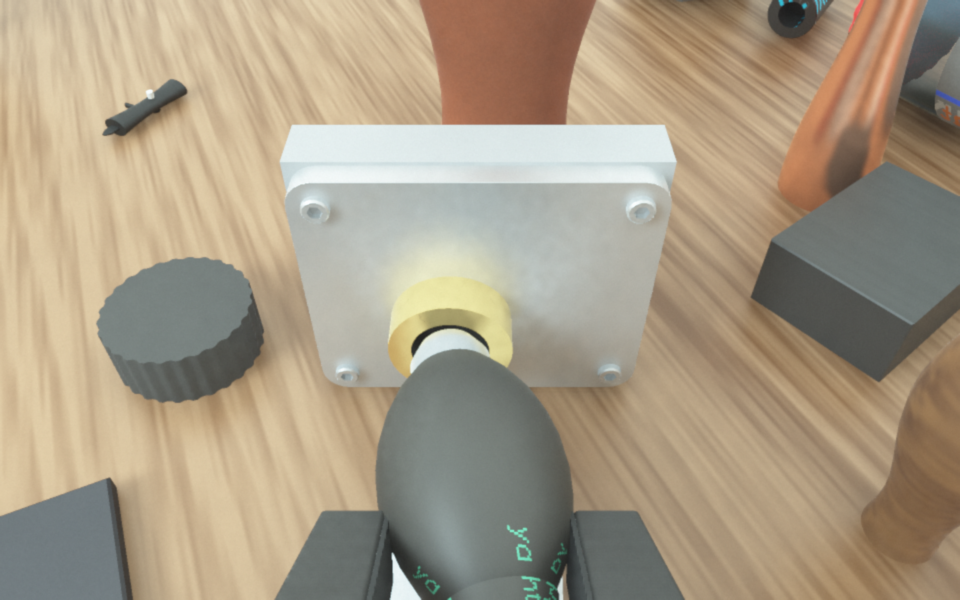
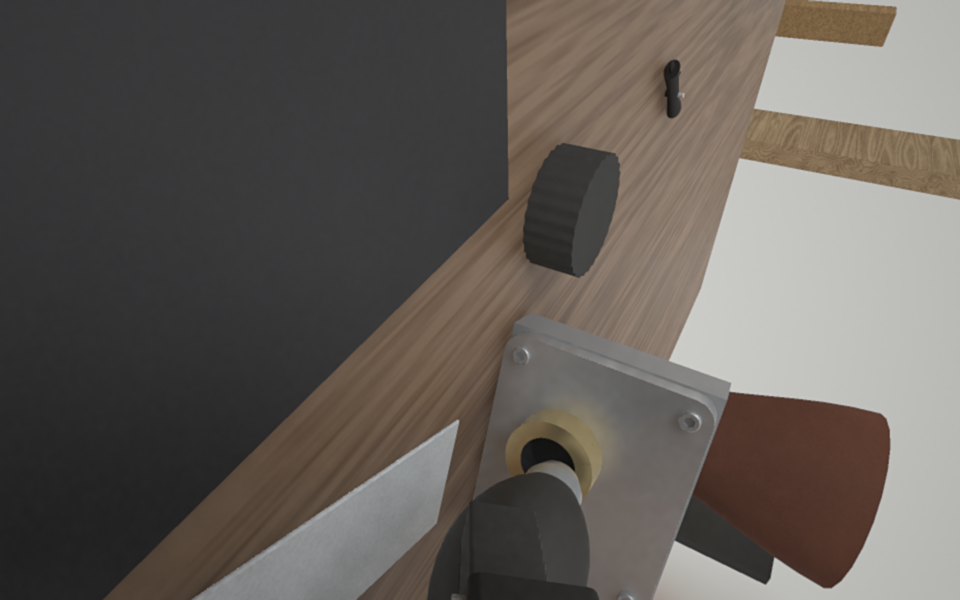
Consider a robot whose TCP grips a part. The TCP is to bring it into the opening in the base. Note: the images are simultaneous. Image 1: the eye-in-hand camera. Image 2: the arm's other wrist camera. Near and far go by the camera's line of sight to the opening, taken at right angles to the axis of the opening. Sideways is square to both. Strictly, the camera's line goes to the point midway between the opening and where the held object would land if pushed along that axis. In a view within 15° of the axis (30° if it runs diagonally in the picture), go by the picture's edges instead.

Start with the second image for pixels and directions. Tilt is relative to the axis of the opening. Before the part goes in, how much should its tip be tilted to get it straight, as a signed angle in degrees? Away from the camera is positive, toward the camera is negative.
+8°

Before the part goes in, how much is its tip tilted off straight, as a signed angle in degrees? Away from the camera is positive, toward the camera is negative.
-8°

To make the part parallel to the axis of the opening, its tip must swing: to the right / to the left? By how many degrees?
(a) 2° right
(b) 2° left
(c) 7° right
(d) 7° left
c

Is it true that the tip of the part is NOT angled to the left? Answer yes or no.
no
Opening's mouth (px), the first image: (450, 351)
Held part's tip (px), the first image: (447, 350)
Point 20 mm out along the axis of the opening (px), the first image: (447, 436)
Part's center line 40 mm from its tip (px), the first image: (484, 538)
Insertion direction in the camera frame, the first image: [0.00, -0.71, 0.71]
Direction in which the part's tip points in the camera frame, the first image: [-0.17, -0.65, 0.74]
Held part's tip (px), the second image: (558, 478)
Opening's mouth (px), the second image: (547, 465)
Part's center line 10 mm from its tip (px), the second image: (544, 505)
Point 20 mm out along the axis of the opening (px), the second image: (514, 505)
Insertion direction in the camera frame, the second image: [0.48, -0.21, 0.85]
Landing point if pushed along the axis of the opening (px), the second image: (562, 471)
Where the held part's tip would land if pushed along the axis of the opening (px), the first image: (448, 336)

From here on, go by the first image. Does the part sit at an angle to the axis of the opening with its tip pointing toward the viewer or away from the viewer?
Away

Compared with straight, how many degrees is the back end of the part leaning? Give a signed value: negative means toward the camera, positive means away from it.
-4°
